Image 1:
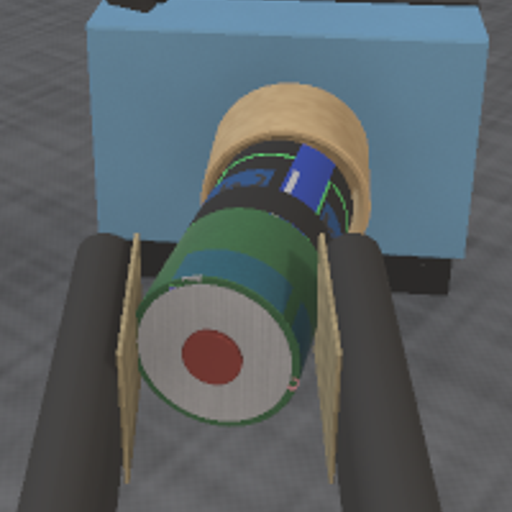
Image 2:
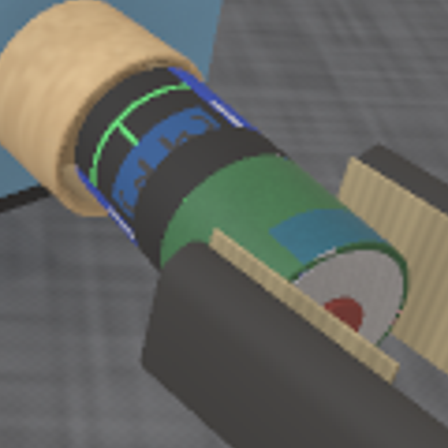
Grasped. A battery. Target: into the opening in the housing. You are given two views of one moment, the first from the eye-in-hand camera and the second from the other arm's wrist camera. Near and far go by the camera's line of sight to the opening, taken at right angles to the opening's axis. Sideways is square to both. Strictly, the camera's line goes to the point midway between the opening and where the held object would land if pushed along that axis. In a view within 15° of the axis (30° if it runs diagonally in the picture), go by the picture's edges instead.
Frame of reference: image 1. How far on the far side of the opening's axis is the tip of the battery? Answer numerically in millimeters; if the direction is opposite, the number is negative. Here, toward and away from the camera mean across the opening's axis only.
-2.1
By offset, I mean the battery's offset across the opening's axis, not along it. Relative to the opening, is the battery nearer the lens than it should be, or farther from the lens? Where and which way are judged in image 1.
Nearer
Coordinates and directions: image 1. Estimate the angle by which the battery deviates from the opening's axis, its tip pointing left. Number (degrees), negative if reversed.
-9.2
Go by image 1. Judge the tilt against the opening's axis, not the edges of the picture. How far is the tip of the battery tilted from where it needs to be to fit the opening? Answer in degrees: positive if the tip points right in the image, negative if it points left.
+9.2°
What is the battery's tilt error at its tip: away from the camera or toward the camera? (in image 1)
The tip is off by 2.0° away from the camera.
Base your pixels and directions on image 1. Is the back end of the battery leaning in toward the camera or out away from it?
toward
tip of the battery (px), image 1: [285, 201]
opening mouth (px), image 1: [285, 206]
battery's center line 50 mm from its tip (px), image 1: [213, 354]
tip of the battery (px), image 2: [142, 134]
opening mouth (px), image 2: [133, 138]
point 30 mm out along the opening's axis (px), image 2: [255, 238]
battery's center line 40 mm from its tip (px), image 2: [284, 277]
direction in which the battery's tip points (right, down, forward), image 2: [-0.36, -0.50, 0.79]
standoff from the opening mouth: 2.1 mm
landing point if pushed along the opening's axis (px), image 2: [135, 128]
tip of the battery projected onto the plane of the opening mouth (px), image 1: [285, 196]
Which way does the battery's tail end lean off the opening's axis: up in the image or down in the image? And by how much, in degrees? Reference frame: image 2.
down, 4.5°
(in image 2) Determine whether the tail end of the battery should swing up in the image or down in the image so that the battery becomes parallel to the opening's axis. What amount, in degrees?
up, 4.5°
